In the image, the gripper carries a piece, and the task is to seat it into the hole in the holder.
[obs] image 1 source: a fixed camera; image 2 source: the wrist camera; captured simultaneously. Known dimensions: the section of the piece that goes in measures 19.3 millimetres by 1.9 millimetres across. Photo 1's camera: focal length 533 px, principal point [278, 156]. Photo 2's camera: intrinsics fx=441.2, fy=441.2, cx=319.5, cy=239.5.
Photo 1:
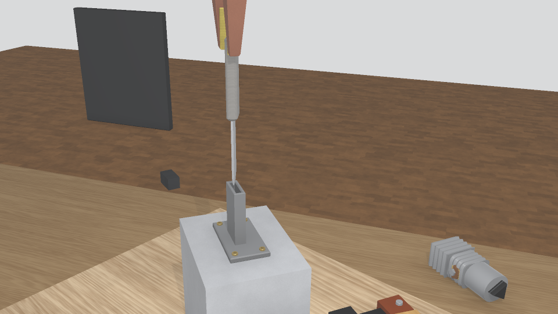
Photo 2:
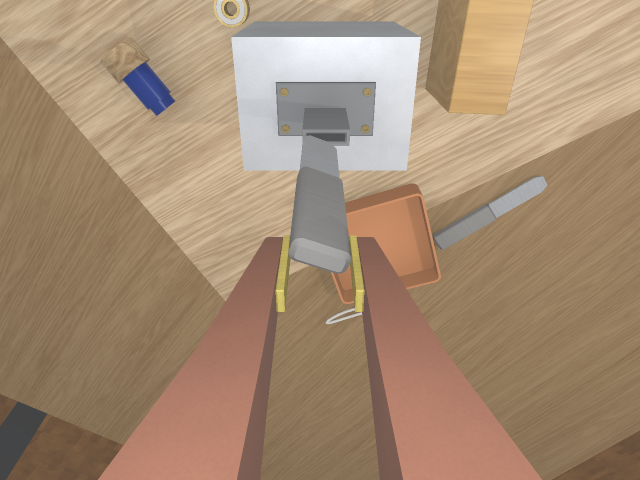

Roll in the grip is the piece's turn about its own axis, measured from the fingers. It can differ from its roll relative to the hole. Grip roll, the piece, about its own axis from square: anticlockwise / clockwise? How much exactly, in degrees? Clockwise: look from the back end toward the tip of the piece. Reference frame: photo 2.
Clockwise, 21°
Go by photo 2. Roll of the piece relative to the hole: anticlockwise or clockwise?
Clockwise
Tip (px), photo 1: [234, 182]
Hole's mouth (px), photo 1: [235, 187]
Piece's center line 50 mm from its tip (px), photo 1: [233, 127]
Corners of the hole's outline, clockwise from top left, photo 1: [229, 182], [234, 181], [241, 192], [236, 192]
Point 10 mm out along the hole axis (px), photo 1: [235, 176]
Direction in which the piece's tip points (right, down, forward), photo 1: [-0.01, 0.93, 0.37]
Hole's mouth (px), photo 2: [326, 138]
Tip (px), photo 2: [319, 139]
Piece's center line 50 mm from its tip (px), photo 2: [319, 172]
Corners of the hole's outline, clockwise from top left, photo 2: [306, 134], [345, 134], [345, 142], [307, 142]
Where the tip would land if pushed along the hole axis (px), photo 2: [319, 138]
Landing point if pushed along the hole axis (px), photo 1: [234, 185]
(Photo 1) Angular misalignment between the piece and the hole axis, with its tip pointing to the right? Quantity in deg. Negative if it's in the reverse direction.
0
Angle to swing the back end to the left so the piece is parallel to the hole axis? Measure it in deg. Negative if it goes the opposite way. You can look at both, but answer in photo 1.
0
